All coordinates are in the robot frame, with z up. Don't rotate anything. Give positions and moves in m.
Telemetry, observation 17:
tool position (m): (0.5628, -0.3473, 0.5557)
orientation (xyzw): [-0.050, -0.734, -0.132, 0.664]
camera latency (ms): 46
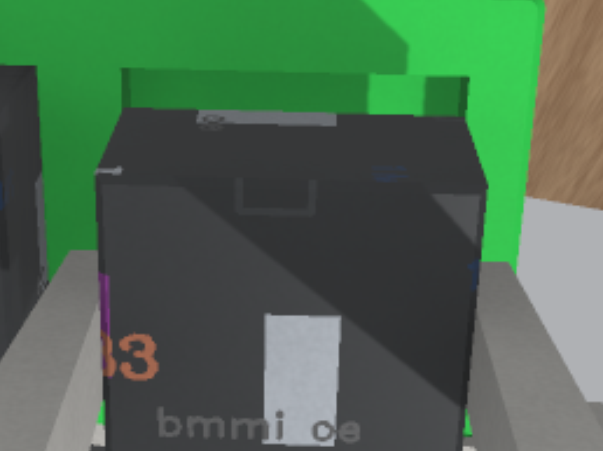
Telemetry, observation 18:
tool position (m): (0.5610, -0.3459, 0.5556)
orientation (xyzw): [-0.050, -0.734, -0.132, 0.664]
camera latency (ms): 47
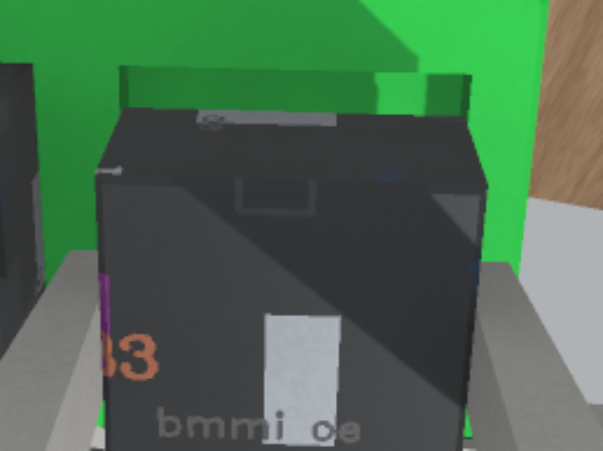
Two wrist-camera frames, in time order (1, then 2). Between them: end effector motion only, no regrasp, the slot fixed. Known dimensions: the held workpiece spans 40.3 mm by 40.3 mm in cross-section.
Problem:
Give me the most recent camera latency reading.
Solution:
47 ms
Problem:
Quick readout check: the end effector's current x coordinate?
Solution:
0.5610
